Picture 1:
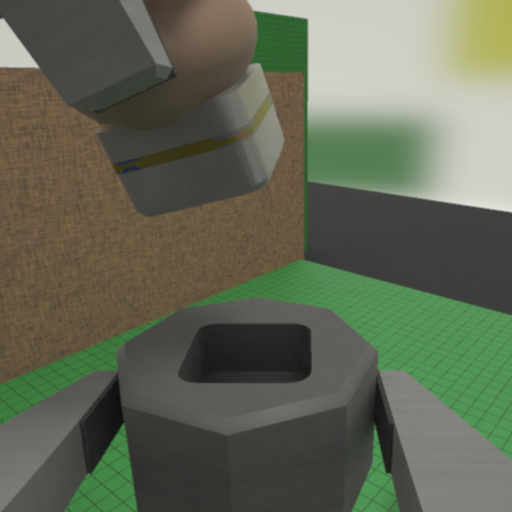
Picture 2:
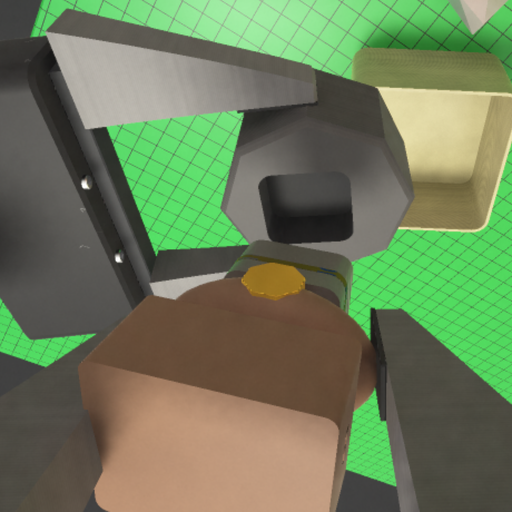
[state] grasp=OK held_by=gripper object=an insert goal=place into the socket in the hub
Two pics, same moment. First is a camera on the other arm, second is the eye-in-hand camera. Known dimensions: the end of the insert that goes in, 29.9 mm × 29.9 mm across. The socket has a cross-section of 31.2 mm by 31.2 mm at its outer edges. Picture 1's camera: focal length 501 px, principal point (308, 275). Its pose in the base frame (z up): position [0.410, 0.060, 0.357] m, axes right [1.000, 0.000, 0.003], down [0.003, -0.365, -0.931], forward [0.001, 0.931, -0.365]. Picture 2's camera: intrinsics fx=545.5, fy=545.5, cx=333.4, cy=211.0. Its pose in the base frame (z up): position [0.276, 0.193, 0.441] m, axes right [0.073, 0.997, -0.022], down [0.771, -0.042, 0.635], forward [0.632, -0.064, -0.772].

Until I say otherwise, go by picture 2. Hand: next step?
Tilt the insert's rear end 14.0° right and 14.7° farther from the camera, pivoting on its tip. Twist it 7.6° counterclockwise, as seen from its rear end. Move the insert 1 mm right and 6 mm farther from the camera. Then guide it straight in.

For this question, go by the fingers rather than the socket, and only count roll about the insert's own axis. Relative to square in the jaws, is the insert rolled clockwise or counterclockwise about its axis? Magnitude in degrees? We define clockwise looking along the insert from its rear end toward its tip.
6.1° clockwise

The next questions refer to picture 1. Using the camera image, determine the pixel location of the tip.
(216, 178)

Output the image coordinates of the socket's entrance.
(249, 349)

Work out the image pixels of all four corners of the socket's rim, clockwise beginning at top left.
(200, 323), (311, 323), (311, 382), (172, 382)

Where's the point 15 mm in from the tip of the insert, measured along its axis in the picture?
(189, 112)

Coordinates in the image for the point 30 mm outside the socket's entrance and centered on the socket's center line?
(244, 235)

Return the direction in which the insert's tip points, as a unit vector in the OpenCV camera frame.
[0.28, 0.81, 0.51]

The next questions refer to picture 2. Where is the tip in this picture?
(298, 291)

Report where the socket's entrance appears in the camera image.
(307, 209)

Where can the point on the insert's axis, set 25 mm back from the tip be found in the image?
(270, 345)

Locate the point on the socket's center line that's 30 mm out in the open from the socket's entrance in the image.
(304, 271)

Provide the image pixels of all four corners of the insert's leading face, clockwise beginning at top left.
(252, 237), (353, 256), (343, 342), (249, 322)

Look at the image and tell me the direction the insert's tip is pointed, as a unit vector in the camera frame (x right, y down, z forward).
[0.22, -0.39, 0.89]

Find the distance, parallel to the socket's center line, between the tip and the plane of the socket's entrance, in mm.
43 mm

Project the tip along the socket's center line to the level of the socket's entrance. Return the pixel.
(304, 197)

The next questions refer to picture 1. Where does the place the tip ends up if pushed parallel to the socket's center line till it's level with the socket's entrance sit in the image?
(227, 350)
